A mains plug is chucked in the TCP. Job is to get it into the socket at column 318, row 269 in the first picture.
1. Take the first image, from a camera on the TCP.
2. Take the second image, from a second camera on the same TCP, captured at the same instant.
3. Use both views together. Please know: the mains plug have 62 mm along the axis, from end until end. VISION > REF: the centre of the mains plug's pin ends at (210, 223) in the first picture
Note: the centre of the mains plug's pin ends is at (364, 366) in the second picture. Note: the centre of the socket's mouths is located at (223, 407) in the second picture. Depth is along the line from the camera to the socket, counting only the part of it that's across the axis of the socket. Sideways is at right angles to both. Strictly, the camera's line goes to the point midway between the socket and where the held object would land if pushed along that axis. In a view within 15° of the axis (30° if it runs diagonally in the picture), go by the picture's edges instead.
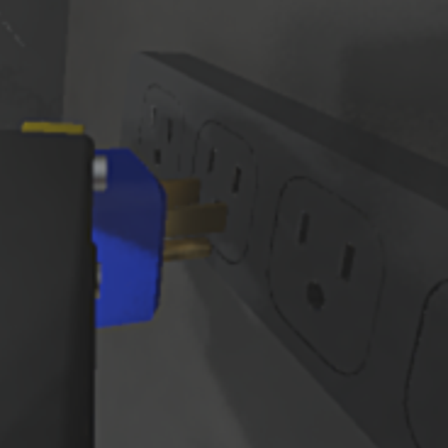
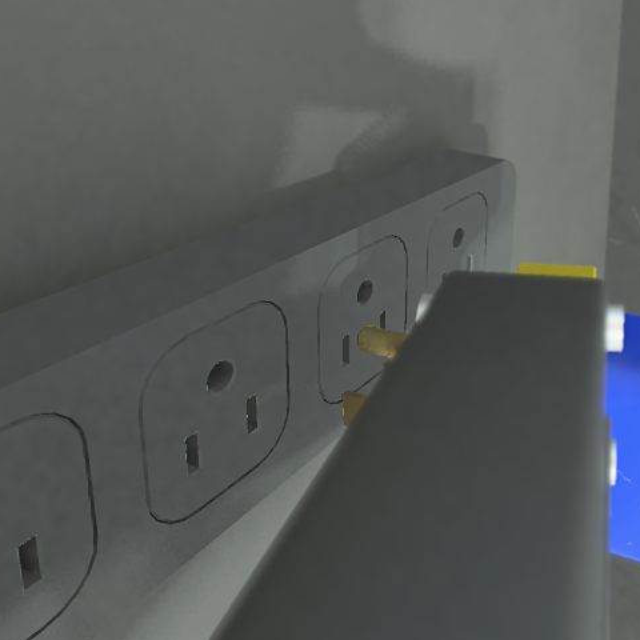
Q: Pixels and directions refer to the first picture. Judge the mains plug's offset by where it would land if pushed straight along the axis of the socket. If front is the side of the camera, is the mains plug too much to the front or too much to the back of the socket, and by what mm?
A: Too much to the back, 18.8 mm.
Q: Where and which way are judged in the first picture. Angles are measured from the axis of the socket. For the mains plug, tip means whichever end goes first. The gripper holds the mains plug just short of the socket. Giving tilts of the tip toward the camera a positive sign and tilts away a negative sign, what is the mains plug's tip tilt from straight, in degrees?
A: +3°
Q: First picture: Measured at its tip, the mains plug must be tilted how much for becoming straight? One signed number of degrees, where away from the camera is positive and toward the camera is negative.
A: +3°
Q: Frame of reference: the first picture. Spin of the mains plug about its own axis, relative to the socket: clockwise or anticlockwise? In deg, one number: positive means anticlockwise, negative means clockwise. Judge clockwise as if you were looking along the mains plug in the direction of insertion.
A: -2
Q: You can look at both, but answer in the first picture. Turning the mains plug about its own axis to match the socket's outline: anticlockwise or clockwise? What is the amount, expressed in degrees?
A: 2° anticlockwise
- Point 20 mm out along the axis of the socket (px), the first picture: (230, 276)
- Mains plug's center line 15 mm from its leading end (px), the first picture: (149, 229)
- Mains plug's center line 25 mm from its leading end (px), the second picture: (482, 394)
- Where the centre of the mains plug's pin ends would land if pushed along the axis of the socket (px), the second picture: (312, 349)
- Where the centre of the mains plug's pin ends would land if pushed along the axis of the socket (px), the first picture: (256, 221)
